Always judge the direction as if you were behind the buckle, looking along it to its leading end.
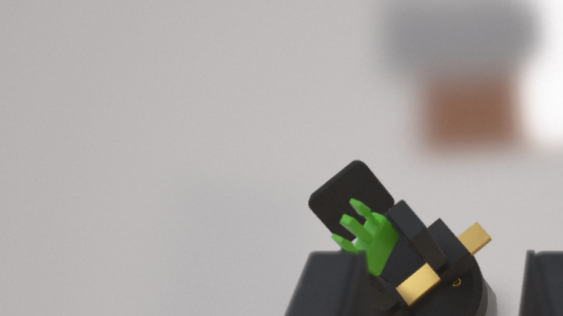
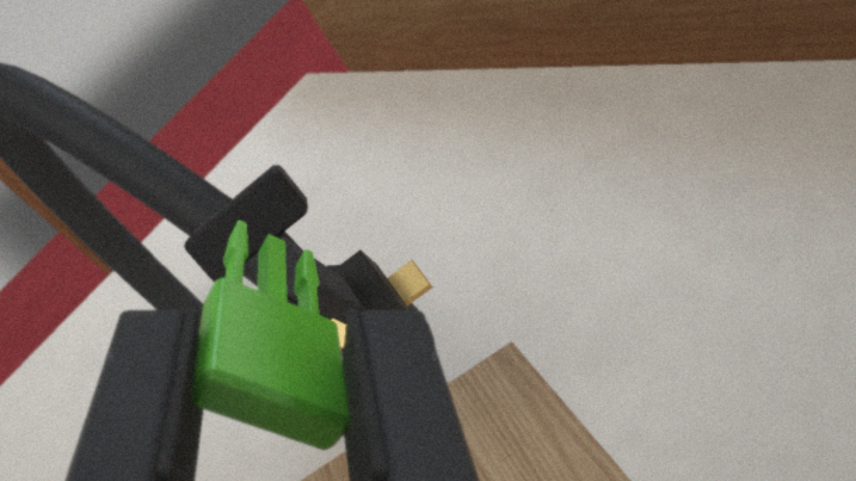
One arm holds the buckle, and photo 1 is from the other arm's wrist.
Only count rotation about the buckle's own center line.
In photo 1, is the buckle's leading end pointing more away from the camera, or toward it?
toward

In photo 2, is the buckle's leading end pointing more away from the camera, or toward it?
away

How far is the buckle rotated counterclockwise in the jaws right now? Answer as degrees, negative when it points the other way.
-26

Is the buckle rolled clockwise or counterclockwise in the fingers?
clockwise
